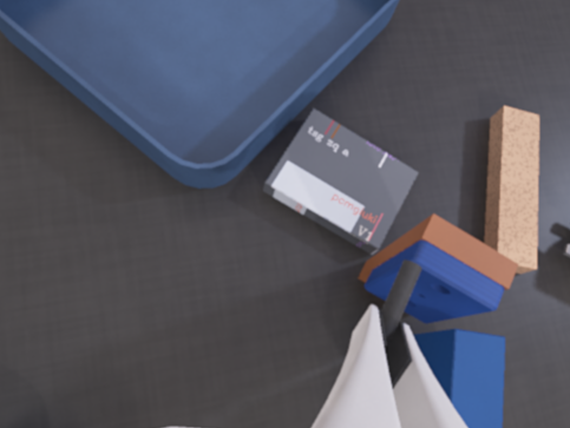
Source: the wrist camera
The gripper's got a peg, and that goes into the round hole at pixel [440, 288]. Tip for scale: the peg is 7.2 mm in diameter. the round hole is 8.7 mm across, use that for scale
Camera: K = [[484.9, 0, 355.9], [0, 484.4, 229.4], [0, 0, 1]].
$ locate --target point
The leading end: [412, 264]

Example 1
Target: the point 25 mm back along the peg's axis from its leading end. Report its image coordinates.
[384, 328]
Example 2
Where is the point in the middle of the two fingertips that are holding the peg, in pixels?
[380, 328]
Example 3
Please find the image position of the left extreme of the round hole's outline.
[430, 284]
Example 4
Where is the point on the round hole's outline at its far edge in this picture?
[438, 291]
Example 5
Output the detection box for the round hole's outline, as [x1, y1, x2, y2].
[430, 283, 450, 294]
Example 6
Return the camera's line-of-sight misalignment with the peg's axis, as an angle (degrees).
75 degrees
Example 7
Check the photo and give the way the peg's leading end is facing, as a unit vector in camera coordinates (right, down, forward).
[0.42, -0.86, 0.28]
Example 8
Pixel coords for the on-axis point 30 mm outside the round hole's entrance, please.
[410, 356]
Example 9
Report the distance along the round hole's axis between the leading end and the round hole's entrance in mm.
4.5 mm
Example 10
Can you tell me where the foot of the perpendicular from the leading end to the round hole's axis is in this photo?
[436, 298]
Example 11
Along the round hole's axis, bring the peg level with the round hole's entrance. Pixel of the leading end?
[417, 254]
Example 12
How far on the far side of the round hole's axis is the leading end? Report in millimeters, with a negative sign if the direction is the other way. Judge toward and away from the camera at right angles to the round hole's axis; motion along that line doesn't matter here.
-25.4
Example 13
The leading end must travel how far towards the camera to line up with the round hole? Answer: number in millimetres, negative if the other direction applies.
-25.4
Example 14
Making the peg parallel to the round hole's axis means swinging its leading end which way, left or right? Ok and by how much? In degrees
right, 2 degrees
